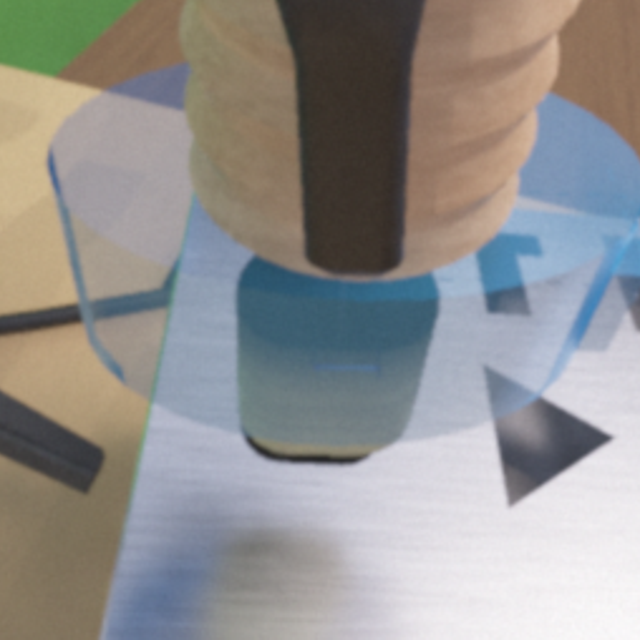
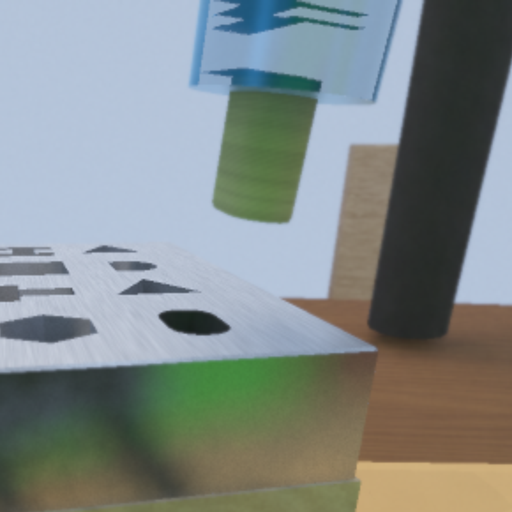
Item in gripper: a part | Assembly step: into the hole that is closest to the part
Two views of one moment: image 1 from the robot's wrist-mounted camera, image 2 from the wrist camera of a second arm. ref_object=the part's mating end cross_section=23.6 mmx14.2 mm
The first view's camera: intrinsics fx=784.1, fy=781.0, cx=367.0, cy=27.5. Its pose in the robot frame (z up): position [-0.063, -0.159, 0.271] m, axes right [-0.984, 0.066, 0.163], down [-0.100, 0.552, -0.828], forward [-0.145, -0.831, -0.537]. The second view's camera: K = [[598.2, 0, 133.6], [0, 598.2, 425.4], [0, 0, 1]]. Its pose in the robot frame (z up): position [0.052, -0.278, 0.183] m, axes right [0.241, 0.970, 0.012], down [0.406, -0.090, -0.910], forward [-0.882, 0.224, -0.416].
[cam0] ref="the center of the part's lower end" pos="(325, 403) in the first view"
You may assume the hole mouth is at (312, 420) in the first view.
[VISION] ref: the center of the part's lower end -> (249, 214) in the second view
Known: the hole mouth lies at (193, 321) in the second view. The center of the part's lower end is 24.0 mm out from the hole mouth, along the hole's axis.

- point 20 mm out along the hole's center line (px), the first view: (329, 346)
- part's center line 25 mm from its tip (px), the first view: (338, 297)
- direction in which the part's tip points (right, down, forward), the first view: [-0.09, 0.79, 0.61]
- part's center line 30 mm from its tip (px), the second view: (279, 56)
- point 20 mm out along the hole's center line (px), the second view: (197, 233)
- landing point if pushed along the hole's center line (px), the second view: (240, 320)
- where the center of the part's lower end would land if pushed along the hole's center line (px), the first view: (304, 492)

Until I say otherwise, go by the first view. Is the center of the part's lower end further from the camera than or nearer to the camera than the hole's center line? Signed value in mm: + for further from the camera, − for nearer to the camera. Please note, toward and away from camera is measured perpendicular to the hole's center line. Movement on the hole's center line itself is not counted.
-11

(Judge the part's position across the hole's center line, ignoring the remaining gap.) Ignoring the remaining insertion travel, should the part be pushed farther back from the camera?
Yes.

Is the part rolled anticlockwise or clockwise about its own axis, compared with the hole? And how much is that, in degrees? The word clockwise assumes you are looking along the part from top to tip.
0°

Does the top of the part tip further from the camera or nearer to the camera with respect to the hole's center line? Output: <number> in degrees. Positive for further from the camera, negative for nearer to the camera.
-6

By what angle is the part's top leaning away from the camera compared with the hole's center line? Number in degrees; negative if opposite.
-6

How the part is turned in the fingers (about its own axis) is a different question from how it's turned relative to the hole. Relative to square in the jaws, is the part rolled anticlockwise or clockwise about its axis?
anticlockwise
